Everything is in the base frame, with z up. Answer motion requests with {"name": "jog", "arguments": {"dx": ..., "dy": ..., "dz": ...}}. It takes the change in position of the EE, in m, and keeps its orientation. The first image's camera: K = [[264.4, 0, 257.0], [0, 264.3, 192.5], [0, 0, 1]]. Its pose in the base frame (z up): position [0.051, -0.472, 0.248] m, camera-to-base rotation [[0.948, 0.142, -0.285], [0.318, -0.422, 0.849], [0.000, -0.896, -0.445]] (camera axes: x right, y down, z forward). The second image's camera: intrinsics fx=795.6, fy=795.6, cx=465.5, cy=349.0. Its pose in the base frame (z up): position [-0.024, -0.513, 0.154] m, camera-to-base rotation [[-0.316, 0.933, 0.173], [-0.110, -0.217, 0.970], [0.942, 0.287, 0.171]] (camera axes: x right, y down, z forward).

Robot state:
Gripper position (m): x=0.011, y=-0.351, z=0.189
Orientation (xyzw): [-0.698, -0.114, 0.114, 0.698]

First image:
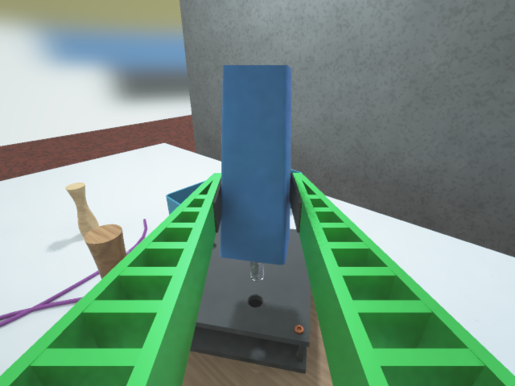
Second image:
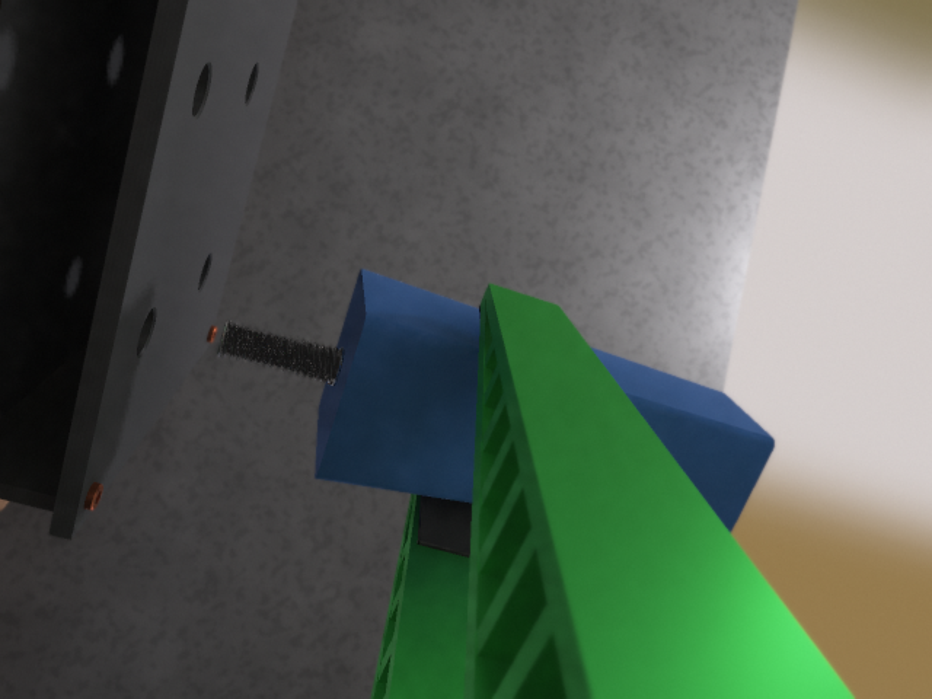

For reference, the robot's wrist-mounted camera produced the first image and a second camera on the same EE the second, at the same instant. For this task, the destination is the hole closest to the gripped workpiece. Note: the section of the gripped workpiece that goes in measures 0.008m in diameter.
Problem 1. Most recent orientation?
[-0.698, -0.114, 0.114, 0.698]
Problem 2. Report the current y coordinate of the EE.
-0.351
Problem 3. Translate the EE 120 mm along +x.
{"name": "jog", "arguments": {"dx": 0.120, "dy": 0.000, "dz": 0.000}}
